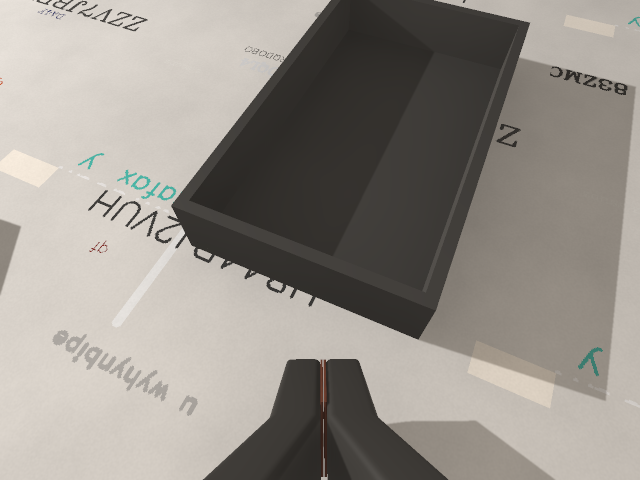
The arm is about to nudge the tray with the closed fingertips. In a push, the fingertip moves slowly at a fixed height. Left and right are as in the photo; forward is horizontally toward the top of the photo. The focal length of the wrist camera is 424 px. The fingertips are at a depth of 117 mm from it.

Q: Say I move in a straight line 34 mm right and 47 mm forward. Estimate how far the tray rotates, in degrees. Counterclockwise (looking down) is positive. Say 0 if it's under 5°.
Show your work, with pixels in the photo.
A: The push goes from (323, 392) to (425, 246).
In the photo, it goes mostly up.
The center of mass is at (374, 133).
The push's line passes right of the center of mass.
Pushing up, right of the center of mass, turns it counterclockwise.
Answer: 15

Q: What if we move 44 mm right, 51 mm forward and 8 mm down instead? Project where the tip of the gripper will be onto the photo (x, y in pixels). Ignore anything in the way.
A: (446, 247)

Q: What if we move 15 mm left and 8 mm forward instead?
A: (269, 362)
